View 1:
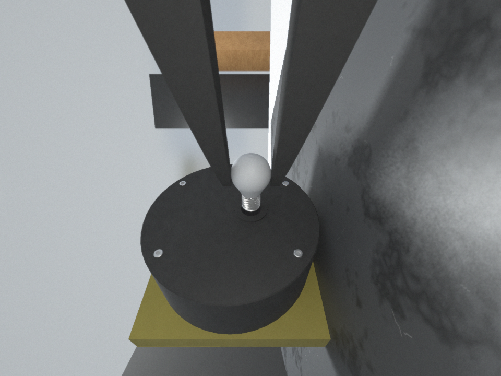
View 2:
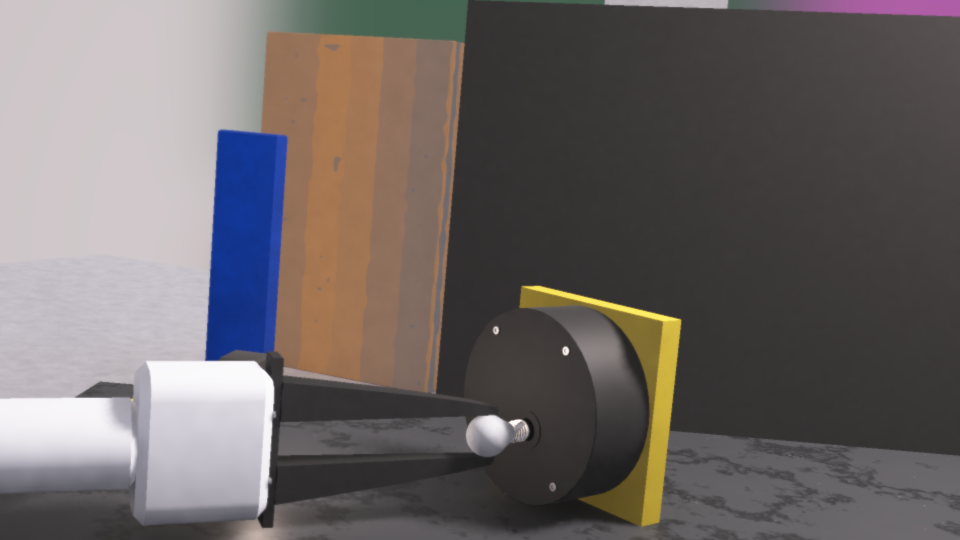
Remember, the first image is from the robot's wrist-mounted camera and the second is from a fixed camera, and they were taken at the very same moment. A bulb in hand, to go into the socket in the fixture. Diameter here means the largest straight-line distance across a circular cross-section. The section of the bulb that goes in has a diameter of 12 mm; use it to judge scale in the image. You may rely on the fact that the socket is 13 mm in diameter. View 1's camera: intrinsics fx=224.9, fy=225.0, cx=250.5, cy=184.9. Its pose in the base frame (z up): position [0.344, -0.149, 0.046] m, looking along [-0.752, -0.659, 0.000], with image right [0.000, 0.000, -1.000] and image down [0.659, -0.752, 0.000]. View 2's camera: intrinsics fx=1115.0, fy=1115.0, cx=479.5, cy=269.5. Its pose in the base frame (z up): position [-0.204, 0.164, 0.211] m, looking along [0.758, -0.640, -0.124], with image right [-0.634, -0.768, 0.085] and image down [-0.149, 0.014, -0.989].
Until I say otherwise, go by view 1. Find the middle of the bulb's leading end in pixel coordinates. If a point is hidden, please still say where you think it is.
(251, 205)
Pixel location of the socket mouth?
(250, 208)
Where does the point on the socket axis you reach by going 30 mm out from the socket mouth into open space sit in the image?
(250, 172)
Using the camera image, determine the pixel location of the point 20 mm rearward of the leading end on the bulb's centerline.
(251, 181)
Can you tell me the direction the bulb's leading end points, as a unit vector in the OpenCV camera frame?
[0.00, 0.75, 0.66]
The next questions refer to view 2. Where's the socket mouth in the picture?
(526, 429)
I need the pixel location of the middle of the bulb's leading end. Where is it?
(522, 430)
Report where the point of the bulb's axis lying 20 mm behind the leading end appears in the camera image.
(495, 434)
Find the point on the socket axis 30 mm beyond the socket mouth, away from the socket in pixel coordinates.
(486, 435)
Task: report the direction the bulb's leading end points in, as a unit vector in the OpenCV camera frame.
[0.77, -0.01, 0.64]
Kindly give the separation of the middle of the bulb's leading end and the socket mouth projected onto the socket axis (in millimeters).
3.1
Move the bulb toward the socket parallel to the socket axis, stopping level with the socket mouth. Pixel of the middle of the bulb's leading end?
(526, 429)
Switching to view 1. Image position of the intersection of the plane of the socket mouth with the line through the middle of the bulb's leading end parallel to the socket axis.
(251, 208)
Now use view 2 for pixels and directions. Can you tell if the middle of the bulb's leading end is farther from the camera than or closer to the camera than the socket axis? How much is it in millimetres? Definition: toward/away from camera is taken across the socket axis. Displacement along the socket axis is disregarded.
0.1 mm closer
